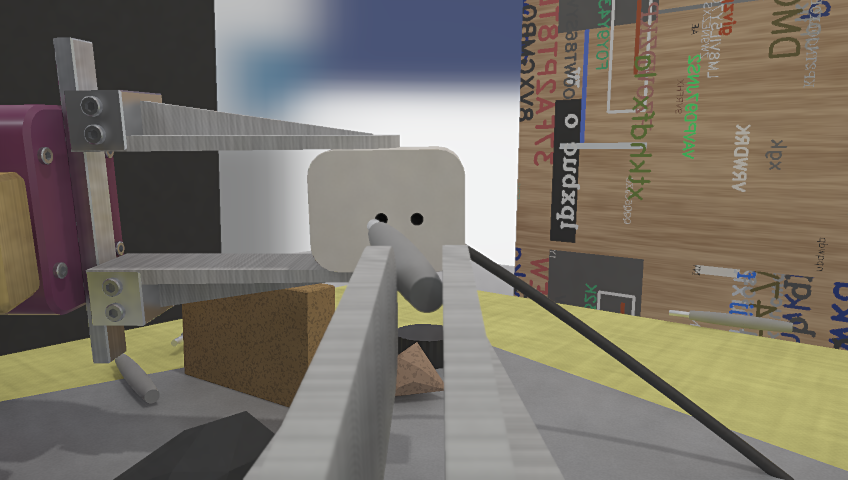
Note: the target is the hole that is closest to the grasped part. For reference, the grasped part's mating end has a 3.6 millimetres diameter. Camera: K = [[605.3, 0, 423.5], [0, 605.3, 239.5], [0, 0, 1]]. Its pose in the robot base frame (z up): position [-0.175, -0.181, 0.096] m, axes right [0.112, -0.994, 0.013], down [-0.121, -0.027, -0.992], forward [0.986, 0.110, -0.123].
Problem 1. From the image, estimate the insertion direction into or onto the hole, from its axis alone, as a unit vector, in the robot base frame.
[0.99, 0.09, 0.07]
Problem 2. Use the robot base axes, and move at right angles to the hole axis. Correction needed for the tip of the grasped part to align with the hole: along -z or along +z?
-z
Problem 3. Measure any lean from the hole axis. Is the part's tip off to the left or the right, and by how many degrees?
The left, 13°
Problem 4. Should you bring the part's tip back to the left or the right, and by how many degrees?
The right, 13°
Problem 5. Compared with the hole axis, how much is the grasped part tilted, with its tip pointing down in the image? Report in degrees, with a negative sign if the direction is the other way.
1
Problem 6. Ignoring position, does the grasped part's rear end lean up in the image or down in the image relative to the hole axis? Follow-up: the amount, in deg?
1° up
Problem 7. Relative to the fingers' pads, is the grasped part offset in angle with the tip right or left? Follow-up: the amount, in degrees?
13° left
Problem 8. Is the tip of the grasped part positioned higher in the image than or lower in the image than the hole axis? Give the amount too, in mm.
1.4 mm higher
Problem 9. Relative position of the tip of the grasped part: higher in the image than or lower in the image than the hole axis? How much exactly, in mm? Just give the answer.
1.4 mm higher
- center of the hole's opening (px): [381, 219]
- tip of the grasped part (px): [373, 226]
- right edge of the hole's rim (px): [387, 219]
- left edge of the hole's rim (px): [374, 219]
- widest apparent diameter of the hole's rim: 13 px
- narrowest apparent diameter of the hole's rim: 13 px
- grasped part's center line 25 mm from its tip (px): [387, 243]
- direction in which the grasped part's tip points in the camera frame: [-0.20, -0.18, 0.96]
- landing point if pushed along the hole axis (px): [381, 214]
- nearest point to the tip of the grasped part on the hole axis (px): [374, 231]
